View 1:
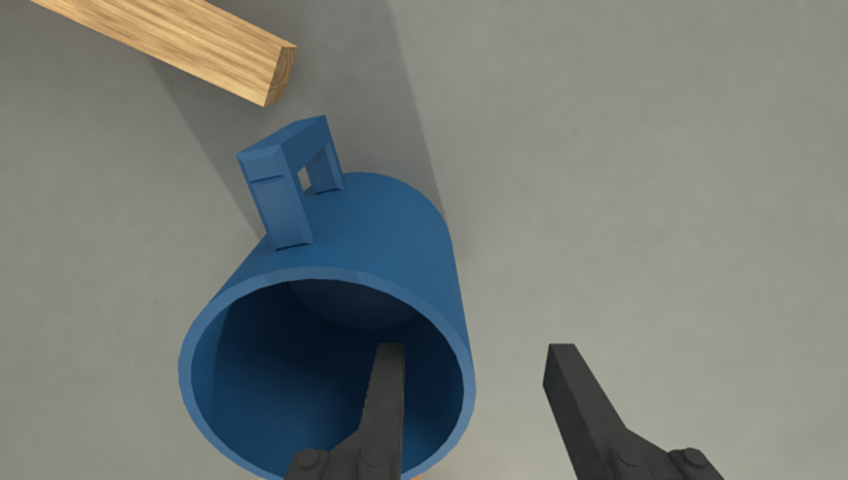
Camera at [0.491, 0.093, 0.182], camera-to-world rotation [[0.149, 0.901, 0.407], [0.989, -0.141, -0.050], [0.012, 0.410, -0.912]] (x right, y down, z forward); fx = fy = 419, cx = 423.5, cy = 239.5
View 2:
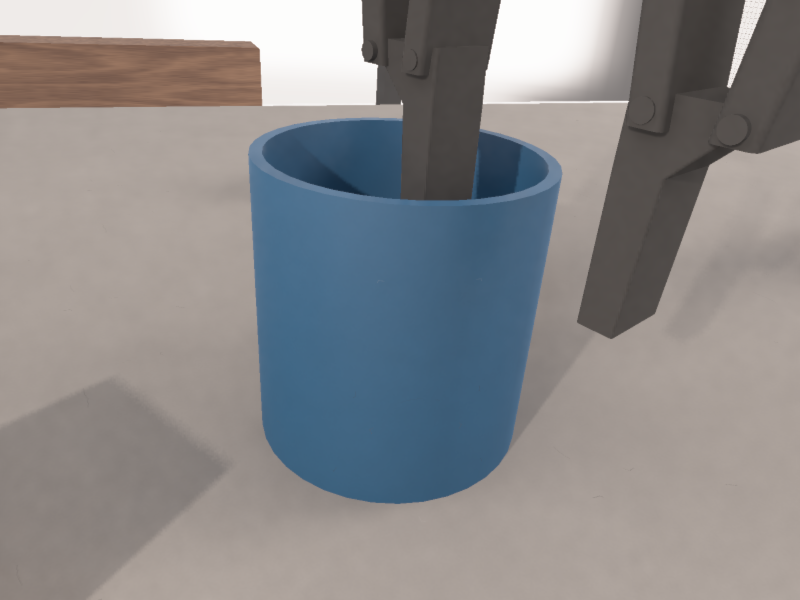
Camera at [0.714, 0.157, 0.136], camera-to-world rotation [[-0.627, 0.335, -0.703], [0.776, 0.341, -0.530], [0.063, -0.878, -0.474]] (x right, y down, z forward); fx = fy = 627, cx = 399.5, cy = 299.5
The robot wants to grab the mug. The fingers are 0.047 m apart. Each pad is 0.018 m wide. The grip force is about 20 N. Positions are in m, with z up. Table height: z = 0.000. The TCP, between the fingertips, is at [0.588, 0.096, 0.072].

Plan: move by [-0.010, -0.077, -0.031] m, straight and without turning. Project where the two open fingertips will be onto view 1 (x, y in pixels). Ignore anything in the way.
[211, 316] and [329, 316]

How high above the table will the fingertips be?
0.041 m

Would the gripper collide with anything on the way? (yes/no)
yes

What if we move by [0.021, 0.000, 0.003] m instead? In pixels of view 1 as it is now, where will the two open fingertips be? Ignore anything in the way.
[414, 419] and [550, 419]

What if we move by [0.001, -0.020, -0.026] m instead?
[356, 328] and [476, 329]

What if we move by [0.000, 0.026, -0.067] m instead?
[462, 261] and [560, 262]

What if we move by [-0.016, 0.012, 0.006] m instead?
[432, 333] and [587, 333]

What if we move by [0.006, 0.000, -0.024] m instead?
[408, 334] and [528, 334]

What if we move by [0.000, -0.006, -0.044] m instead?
[393, 297] and [502, 298]
